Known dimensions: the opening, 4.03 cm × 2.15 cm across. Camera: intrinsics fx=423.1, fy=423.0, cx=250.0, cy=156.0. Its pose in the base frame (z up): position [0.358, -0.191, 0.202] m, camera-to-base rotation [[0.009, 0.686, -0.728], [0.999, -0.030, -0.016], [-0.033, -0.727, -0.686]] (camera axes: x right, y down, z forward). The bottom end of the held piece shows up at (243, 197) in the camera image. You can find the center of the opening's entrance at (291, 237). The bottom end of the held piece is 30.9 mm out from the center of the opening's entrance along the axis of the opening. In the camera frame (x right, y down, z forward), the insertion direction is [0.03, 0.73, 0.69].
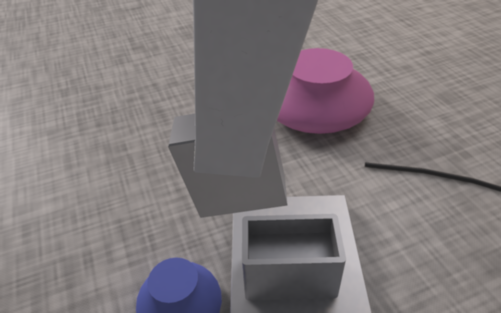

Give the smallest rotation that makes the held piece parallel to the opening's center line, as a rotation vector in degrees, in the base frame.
[-10, 1, 0]
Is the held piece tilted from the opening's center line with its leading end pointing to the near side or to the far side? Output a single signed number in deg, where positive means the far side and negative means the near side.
0
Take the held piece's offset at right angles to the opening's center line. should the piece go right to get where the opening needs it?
yes
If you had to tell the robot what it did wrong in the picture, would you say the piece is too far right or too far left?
I'd say it's too far left.
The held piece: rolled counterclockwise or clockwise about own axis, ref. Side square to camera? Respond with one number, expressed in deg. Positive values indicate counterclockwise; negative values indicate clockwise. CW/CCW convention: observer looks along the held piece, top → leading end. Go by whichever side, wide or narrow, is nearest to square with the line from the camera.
-14
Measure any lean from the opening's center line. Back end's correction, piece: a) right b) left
a
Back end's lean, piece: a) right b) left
b
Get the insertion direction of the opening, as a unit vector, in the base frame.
[0.00, 0.00, -1.00]
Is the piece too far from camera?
No
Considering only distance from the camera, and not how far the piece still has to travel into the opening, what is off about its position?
It is too close to the camera
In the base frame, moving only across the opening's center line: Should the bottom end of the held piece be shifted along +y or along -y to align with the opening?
+y
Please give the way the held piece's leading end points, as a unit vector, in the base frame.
[0.01, 0.17, -0.99]
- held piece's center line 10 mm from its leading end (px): (238, 180)
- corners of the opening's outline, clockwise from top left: (247, 220), (332, 218), (339, 256), (248, 259)
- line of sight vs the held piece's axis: 43°
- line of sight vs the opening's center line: 36°
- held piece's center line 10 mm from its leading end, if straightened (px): (242, 180)
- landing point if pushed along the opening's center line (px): (246, 242)
